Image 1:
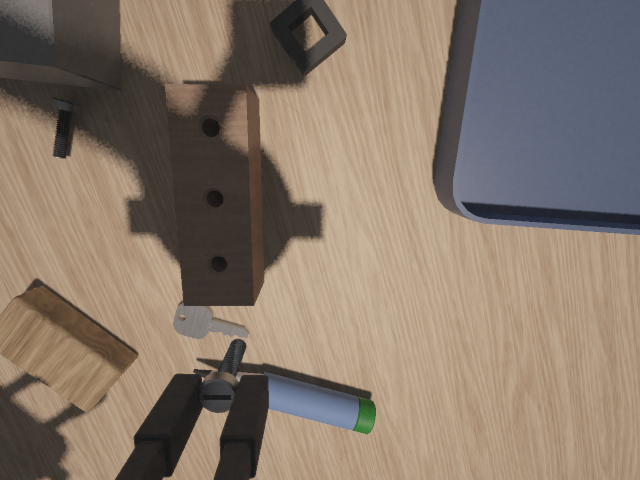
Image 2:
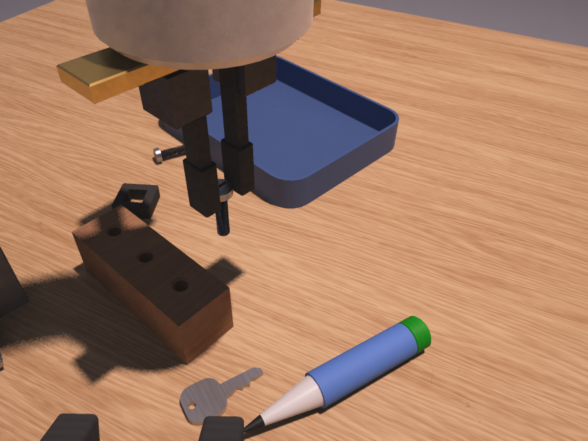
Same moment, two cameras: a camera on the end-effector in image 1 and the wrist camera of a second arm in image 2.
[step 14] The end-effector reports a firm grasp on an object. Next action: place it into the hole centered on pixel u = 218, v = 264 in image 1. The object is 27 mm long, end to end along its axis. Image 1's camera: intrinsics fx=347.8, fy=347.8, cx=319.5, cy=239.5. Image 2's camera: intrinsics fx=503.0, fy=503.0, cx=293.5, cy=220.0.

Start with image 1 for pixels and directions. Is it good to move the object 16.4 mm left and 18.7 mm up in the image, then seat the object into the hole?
Yes. It's already straight, so go ahead.

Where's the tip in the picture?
(238, 345)

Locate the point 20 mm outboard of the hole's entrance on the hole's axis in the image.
(204, 279)

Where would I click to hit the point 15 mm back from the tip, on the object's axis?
(228, 370)

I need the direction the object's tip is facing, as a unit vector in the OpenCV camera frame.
[-0.01, -0.24, 0.97]

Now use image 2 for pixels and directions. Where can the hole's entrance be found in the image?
(180, 284)

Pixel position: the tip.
(223, 232)

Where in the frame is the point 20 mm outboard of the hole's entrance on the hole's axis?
(175, 257)

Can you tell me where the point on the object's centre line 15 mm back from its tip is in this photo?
(221, 207)

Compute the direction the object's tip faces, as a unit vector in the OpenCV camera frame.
[-0.03, 0.73, 0.68]

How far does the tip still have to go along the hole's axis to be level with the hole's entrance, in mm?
37.6 mm

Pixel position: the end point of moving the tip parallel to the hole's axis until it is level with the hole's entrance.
(229, 285)

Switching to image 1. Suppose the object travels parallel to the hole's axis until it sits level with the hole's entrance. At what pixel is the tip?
(256, 303)

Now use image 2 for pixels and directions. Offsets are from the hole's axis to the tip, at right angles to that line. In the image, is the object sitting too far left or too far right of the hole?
Right
